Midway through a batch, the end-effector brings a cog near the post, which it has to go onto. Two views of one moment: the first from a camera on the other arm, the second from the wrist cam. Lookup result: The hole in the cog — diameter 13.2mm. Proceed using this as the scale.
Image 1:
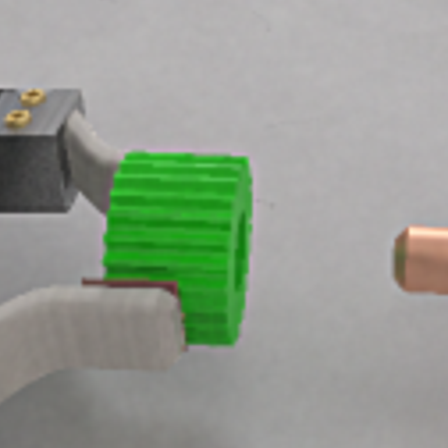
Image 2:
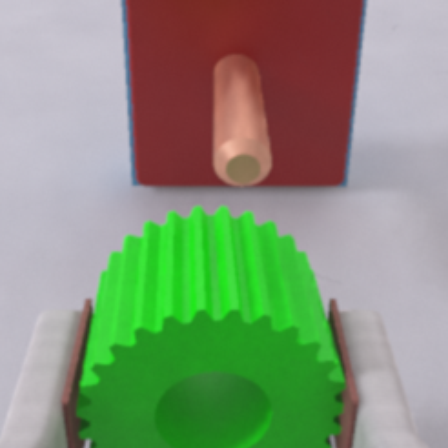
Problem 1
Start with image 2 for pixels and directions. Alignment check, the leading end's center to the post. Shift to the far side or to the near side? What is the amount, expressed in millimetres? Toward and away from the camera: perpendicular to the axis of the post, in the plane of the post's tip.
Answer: 4.5 mm to the near side

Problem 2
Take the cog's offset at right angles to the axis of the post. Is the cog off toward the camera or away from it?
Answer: away
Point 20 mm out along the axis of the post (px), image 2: [249, 249]
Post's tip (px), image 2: [243, 169]

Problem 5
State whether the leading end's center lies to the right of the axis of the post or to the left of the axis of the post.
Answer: Left

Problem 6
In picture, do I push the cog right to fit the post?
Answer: Yes
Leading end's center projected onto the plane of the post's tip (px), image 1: [395, 259]
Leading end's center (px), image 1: [240, 251]
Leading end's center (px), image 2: [207, 298]
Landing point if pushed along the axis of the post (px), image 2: [208, 191]
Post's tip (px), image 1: [393, 258]
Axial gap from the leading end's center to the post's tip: 24.6 mm
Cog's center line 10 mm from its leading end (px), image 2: [210, 355]

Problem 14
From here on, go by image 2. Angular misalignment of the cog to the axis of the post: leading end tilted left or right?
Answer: Left

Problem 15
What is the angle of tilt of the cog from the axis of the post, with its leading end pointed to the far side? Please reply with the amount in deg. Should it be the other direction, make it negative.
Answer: 3

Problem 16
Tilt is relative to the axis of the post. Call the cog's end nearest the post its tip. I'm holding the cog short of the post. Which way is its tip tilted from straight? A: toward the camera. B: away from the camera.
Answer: B

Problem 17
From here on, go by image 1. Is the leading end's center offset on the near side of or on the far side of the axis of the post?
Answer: Far side

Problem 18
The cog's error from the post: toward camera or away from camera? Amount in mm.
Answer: Away from camera, 7.6 mm.

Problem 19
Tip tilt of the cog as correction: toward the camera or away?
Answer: As correction, the tip should be tilted 4° toward the camera.

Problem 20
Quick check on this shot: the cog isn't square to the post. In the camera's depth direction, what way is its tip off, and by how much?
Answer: Away from the camera, 4°
